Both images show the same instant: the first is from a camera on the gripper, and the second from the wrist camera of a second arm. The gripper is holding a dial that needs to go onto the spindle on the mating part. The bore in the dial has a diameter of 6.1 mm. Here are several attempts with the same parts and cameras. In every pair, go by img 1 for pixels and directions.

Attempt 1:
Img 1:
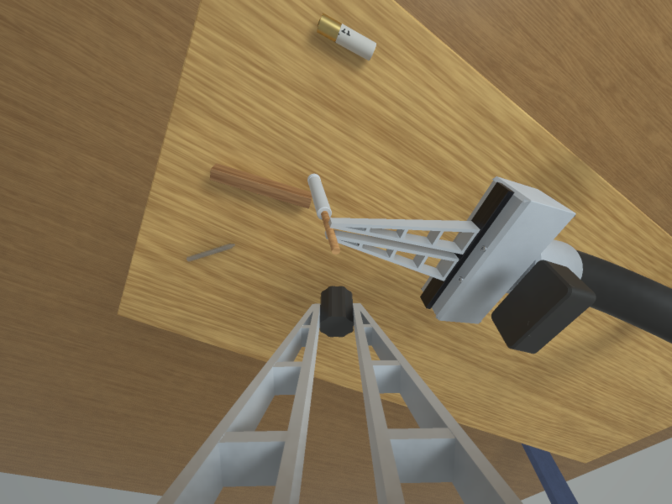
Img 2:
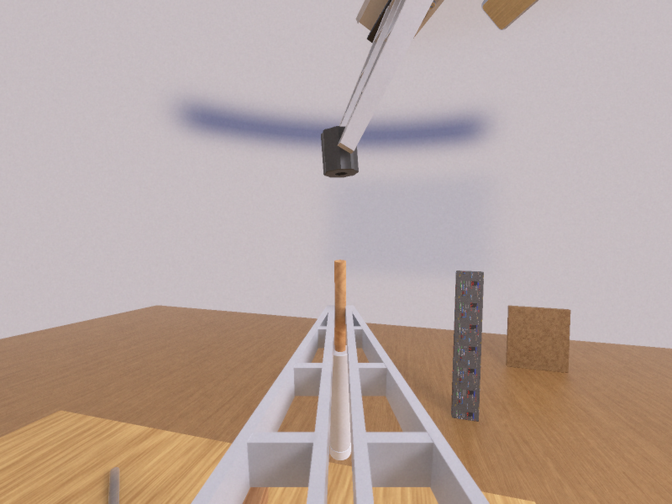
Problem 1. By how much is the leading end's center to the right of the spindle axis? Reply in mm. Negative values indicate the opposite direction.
-7.3
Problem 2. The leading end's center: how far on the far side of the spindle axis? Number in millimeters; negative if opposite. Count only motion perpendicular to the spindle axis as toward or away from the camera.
-4.8
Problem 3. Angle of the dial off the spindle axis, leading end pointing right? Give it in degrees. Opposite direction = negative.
11
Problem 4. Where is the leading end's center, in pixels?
[336, 296]
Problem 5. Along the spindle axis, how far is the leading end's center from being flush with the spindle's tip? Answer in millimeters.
42.5 mm

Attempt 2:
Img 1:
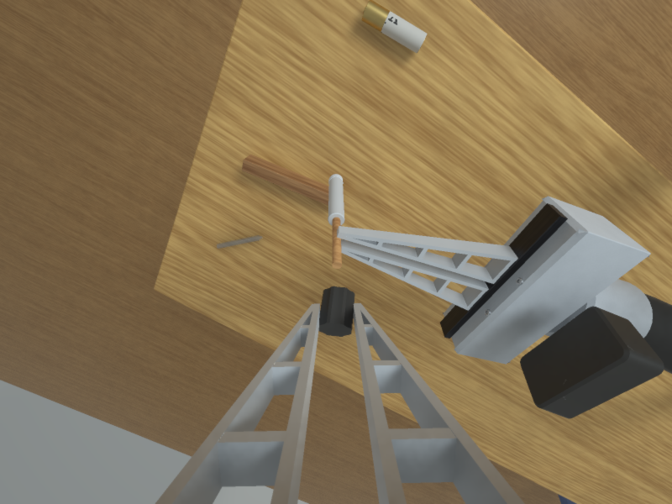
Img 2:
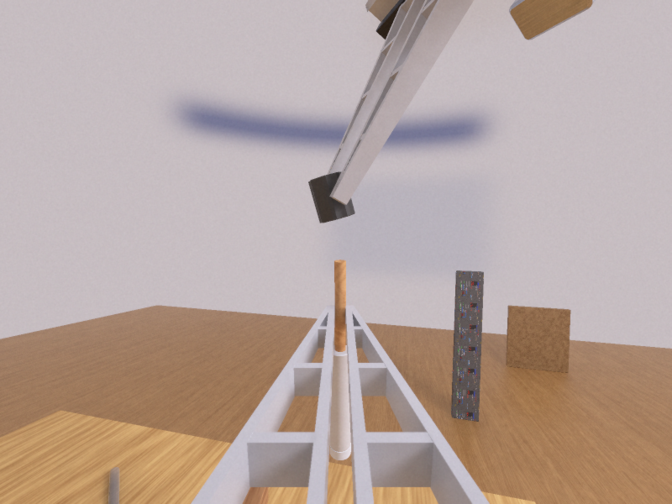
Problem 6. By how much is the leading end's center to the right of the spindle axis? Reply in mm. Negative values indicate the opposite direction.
0.9
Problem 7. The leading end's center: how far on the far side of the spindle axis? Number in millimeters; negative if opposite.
1.7
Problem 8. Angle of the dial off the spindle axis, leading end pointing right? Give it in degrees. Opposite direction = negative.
7
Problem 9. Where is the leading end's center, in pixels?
[338, 294]
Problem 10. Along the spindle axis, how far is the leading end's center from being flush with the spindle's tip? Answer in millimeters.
21.2 mm
